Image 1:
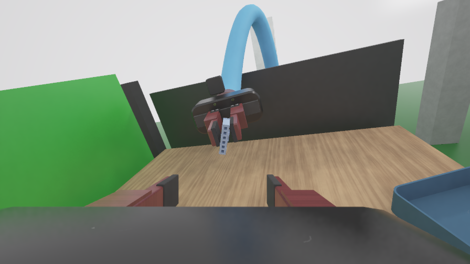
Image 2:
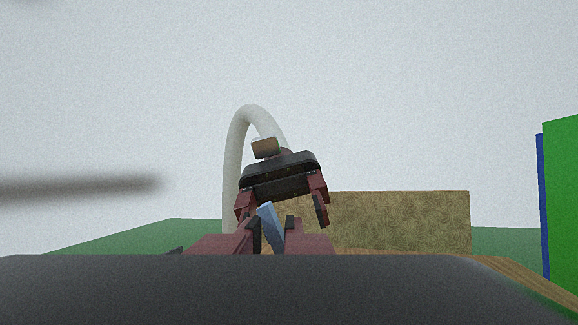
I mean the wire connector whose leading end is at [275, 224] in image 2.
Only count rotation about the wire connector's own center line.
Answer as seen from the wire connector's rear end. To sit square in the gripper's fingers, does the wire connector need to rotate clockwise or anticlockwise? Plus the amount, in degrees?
Clockwise, 23 deg
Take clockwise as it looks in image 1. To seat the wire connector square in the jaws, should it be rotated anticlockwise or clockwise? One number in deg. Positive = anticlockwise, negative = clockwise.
23
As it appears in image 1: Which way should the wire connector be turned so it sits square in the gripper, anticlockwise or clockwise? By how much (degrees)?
Anticlockwise, 23 deg
